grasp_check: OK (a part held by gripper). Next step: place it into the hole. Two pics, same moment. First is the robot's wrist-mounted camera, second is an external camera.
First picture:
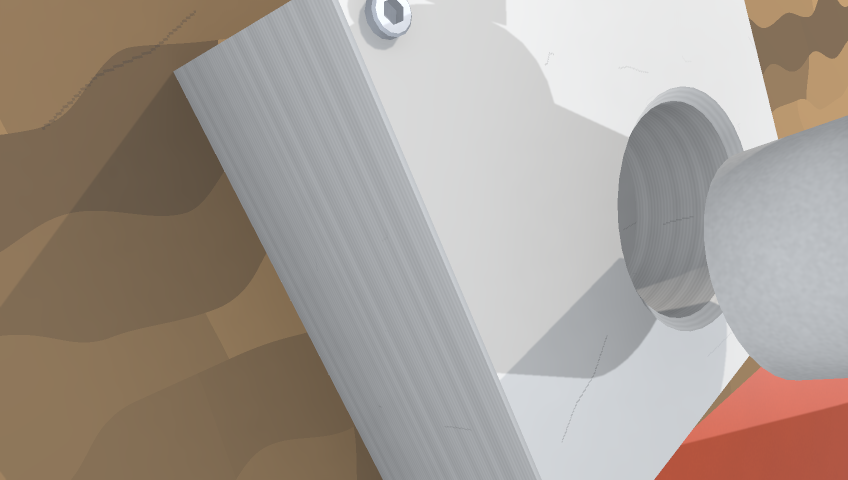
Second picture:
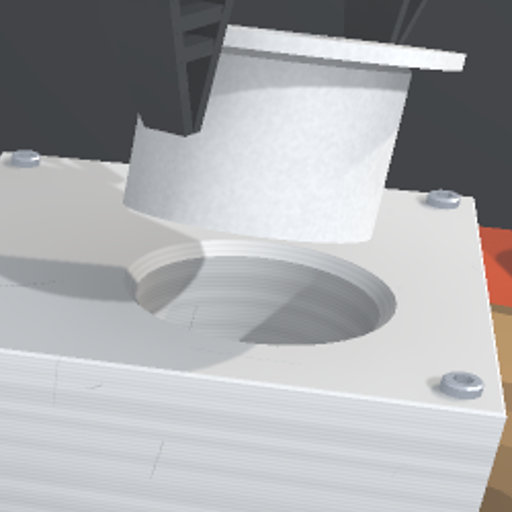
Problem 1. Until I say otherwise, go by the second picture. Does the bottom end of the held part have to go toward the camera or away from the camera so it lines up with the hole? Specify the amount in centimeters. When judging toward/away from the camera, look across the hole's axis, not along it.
Away, 0.8 cm

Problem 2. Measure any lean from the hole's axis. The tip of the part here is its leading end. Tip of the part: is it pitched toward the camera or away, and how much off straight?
Toward, 12.6°

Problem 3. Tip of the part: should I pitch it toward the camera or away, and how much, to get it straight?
Away, 12.6°
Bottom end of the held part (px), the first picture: [777, 262]
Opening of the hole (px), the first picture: [692, 209]
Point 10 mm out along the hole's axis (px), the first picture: [752, 206]
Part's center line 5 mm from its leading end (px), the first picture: [810, 255]
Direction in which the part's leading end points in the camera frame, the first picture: [-0.54, 0.21, 0.82]
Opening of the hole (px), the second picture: [257, 288]
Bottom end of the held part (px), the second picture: [245, 218]
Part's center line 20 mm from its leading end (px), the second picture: [276, 69]
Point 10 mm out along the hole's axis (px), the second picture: [269, 224]
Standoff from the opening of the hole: 1.3 cm
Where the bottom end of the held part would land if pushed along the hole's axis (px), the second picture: [230, 305]
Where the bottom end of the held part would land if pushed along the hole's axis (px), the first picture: [694, 260]

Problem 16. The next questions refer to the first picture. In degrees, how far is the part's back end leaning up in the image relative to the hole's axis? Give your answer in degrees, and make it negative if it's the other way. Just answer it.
12.3

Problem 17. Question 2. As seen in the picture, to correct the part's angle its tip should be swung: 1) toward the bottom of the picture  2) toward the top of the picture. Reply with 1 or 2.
2
